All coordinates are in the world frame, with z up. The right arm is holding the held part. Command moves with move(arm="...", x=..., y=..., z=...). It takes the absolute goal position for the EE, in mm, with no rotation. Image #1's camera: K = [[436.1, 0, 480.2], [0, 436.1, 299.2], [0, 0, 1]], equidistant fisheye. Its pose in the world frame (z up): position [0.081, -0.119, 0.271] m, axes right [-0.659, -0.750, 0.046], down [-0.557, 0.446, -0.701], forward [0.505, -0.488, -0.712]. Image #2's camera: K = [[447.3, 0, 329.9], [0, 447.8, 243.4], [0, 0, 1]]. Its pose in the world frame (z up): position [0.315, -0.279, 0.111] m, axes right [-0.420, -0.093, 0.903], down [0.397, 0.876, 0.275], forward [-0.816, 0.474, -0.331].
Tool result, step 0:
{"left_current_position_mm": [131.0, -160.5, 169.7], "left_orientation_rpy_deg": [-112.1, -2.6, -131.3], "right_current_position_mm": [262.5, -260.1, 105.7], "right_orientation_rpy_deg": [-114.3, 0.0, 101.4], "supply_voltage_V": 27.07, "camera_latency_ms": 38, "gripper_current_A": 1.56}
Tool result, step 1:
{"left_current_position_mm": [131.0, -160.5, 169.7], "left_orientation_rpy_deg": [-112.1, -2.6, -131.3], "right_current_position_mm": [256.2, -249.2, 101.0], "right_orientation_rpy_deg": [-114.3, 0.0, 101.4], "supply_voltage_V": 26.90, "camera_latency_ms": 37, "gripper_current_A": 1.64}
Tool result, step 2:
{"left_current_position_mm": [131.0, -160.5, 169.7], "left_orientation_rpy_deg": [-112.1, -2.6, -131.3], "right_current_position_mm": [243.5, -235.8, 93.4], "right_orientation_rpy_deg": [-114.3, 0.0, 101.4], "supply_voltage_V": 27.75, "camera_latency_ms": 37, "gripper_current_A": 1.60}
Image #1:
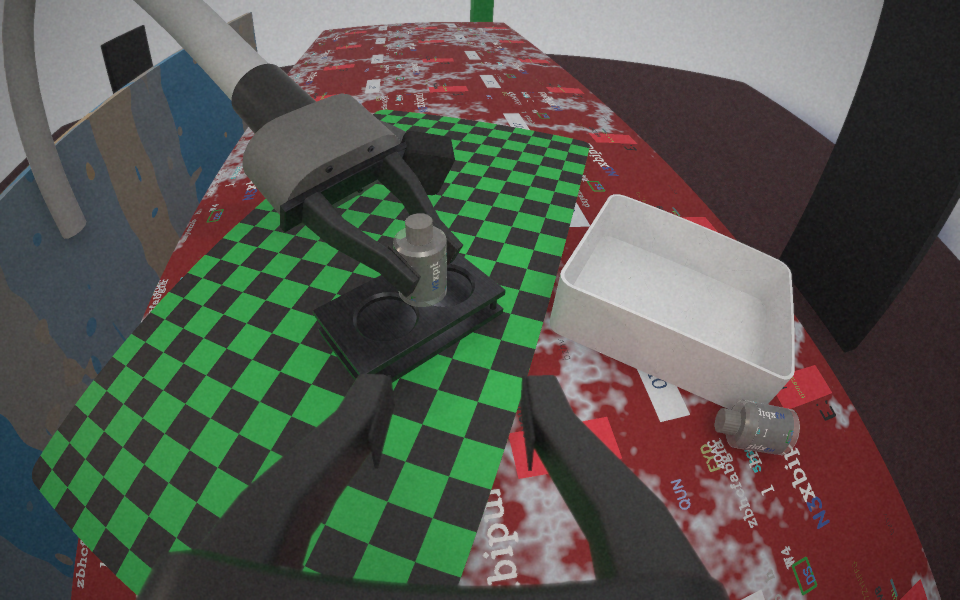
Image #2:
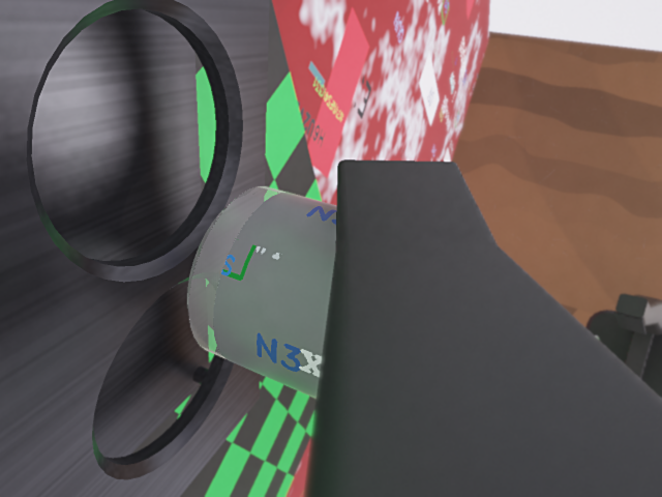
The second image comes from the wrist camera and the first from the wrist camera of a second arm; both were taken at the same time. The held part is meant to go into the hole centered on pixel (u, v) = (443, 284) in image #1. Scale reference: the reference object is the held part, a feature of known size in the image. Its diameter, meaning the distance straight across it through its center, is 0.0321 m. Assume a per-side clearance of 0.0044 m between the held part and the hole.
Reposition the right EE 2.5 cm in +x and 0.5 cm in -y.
move(arm="right", x=268.5, y=-240.8, z=93.4)
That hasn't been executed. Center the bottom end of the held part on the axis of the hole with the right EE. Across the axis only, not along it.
move(arm="right", x=249.3, y=-257.6, z=93.4)
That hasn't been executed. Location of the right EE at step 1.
[256.2, -249.2, 101.0]
